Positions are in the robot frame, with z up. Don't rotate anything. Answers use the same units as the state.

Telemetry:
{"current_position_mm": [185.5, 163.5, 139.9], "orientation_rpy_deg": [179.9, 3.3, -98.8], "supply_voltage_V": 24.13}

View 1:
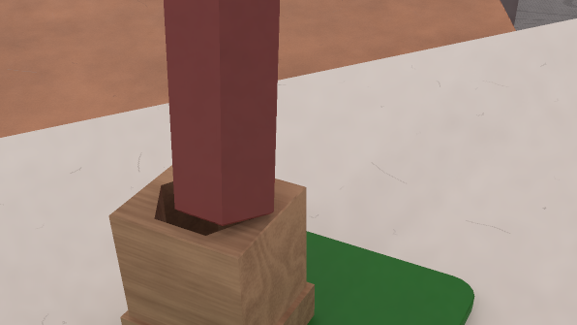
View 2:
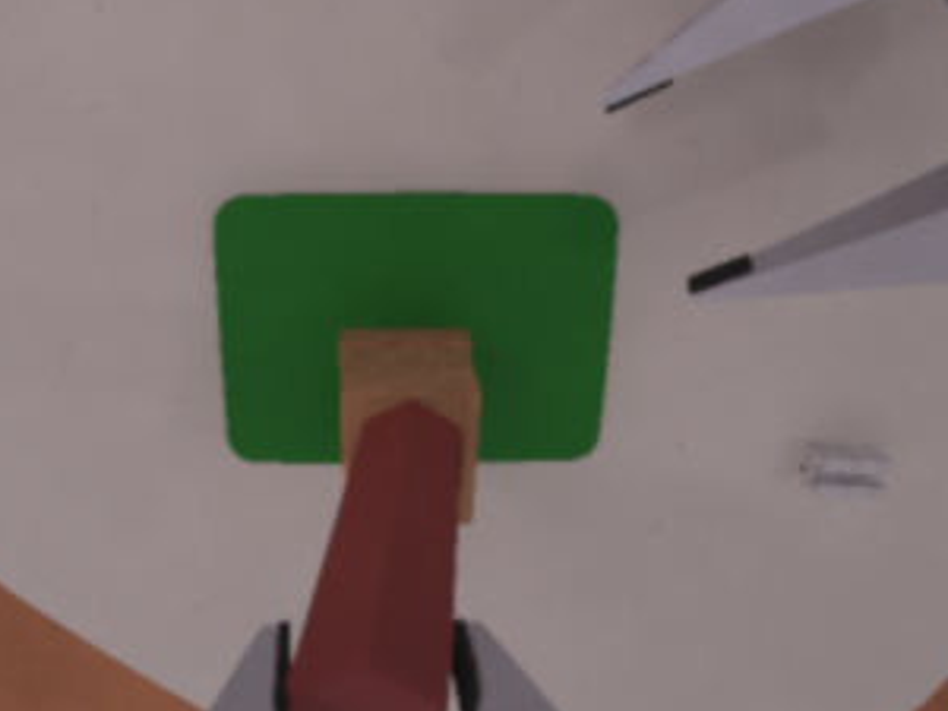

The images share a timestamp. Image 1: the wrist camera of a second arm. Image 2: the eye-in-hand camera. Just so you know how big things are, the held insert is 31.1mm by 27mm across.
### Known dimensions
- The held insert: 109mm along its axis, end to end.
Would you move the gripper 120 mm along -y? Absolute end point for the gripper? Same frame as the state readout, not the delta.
[185.5, 43.5, 139.9]
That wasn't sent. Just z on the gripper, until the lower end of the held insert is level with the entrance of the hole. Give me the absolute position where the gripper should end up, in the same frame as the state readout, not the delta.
[185.5, 163.5, 138.3]
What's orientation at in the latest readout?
[179.9, 3.3, -98.8]
